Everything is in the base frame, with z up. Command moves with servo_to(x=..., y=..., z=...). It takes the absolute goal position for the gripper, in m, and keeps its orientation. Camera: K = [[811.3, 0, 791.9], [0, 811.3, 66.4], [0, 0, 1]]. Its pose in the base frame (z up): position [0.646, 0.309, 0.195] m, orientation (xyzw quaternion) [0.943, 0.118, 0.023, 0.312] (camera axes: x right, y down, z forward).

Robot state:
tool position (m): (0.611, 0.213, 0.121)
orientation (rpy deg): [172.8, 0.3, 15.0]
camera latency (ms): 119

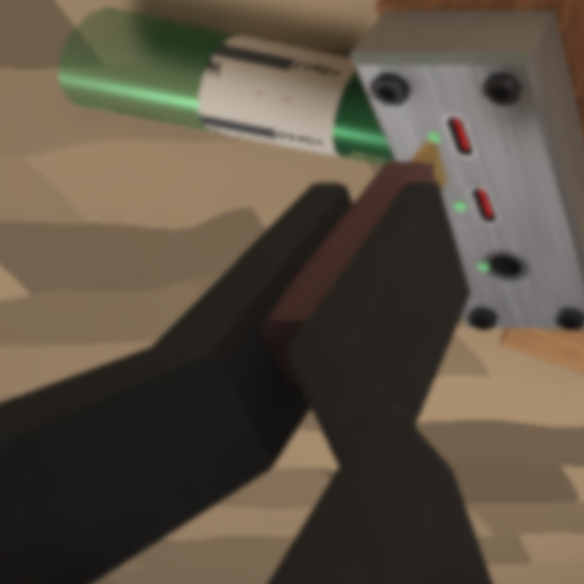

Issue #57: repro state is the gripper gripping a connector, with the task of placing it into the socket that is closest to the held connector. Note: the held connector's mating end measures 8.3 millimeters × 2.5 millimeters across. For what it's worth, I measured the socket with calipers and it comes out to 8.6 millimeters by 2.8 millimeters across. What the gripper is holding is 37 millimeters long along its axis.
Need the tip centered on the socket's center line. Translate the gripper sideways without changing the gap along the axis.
servo_to(x=0.611, y=0.209, z=0.121)
